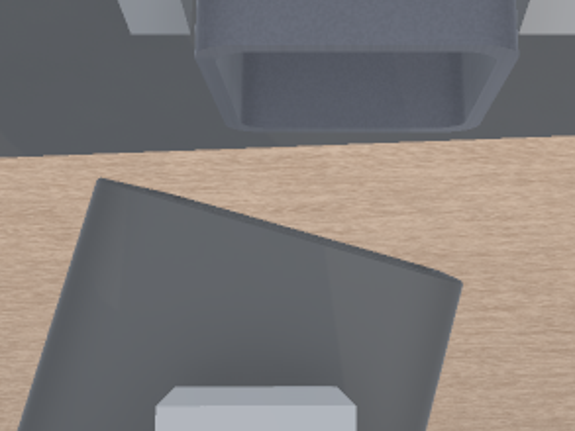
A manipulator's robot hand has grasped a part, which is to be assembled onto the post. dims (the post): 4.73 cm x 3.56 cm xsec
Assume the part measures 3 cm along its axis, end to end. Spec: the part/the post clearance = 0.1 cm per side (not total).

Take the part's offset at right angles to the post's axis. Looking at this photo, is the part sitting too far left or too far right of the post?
It's sitting too far left.
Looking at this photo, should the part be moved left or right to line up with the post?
It should be moved right.
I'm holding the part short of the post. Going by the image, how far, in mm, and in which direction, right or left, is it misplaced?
7.7 mm, left
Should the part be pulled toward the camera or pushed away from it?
pulled
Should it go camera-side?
Yes.
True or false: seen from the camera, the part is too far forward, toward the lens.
False
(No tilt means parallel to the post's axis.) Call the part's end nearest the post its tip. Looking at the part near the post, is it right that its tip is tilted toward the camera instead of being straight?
Yes
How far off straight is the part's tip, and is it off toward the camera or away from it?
7°, toward the camera
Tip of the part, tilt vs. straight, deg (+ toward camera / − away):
7°
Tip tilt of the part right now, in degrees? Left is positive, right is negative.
-16°
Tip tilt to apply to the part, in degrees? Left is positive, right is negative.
+16°
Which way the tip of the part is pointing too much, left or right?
It points too much to the right.
